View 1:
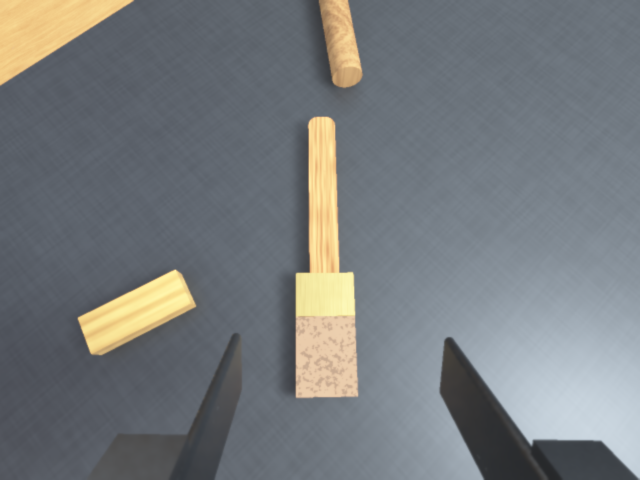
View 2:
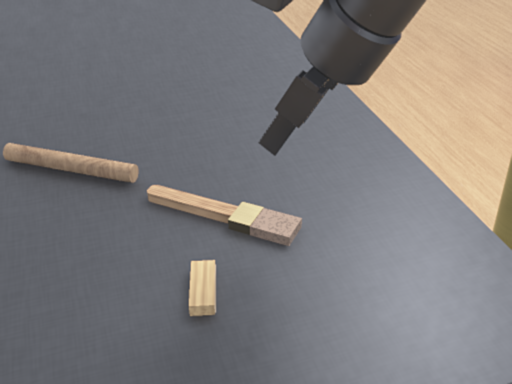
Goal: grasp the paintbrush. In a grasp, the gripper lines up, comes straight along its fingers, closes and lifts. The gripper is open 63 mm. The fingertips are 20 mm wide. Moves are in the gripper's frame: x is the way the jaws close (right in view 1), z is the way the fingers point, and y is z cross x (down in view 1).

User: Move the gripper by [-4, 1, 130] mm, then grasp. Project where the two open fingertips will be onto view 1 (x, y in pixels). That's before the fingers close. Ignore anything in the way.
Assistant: [271, 258] and [372, 260]

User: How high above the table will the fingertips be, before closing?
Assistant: 10 mm

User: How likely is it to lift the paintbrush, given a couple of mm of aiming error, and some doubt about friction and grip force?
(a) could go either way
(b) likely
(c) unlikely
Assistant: b

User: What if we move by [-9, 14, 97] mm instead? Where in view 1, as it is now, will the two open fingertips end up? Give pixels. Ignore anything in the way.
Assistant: [256, 296] and [369, 298]

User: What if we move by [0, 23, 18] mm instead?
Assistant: [251, 394] and [421, 397]

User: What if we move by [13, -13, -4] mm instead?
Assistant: [281, 329] and [490, 333]

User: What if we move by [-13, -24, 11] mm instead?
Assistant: [205, 277] and [396, 281]

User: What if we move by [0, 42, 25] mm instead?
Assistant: [254, 425] and [412, 427]

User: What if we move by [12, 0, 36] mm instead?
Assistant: [288, 316] and [444, 319]

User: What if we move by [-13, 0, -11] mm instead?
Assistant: [189, 380] and [407, 384]
